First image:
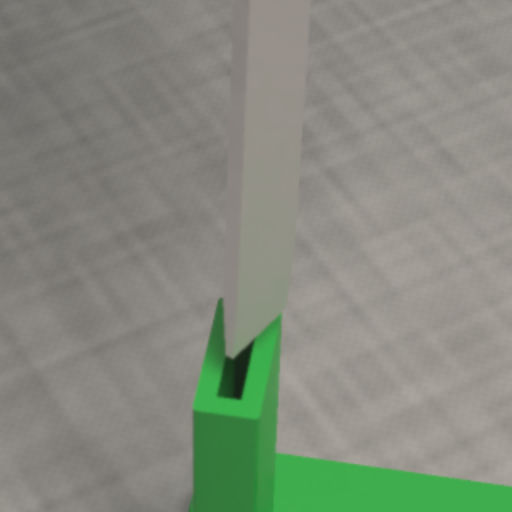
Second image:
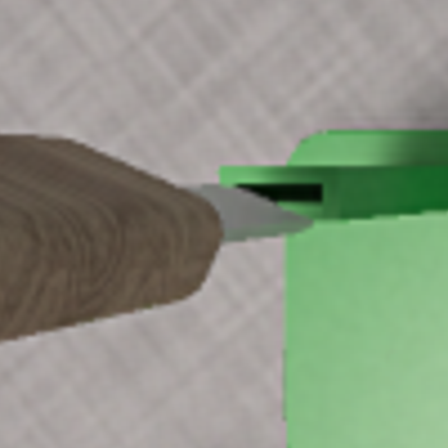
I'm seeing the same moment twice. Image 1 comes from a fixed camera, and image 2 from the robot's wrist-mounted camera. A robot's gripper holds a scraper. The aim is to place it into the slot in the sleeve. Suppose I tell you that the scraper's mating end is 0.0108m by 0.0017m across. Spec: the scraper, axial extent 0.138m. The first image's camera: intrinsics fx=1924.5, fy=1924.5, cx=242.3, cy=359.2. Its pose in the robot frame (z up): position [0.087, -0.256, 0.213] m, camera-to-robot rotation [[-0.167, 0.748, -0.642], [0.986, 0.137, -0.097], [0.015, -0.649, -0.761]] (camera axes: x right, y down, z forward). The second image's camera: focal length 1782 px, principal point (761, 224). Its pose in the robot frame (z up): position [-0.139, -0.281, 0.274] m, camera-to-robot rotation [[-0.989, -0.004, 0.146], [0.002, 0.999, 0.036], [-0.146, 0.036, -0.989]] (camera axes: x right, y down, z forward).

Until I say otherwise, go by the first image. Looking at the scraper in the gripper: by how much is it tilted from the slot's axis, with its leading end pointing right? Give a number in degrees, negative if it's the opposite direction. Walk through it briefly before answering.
Leading end at (256, 331)
30 mm back along its center line: (268, 88)
If it were straight, that would be at (263, 119)
The difference has a component of 5.0 px right
At about 10.6 px/mm, that's 5.0 / 10.6 = 0.5 mm
Its tail end leans asin(0.5 / 30) = 1° that way, so its leading end points left
Final answer: -1
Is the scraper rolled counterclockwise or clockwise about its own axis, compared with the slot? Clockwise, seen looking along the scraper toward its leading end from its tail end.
clockwise
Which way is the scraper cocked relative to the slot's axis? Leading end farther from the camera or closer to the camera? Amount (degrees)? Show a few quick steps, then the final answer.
If it were straight, the scraper would be seen about 41° from end-on
It's seen about 51° from end-on
Its tail end leans 51 - 41 = 10° farther from the camera, so its leading end points closer to the camera
Final answer: closer, 10 degrees
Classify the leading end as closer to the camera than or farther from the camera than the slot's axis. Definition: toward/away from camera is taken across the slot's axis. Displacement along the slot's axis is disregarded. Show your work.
The first image: leading end at (256, 331), slot at (238, 356)
The second image: leading end at (275, 207), slot at (278, 193)
Let g be the gap along the axis, d the offset away from the first image's camera, and s the offset to the right in the first image
s ≈ 1.8 mm
In the first image it looks 2.7 mm out along the axis: 0.65 g + 0.76 d - 0.01 s = 2.7
In the second image it looks 0.4 mm out along the axis: 0.4 g - 0.91 d - 0.09 s = 0.4
Solving: g = 3.2 mm, d = 0.8 mm
Final answer: farther
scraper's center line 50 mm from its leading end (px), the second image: (144, 217)
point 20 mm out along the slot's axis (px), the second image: (207, 197)
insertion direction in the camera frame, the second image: [0.15, -0.04, 0.99]
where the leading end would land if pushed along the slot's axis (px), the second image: (286, 207)
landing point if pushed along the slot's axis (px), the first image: (255, 351)
